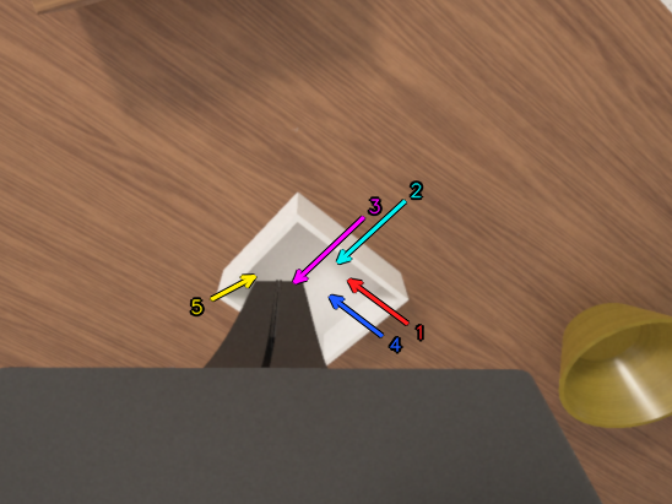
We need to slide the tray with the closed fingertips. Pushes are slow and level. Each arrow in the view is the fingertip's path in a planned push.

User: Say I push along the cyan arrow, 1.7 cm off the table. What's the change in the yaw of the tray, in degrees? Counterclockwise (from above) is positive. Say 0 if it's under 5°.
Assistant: 0
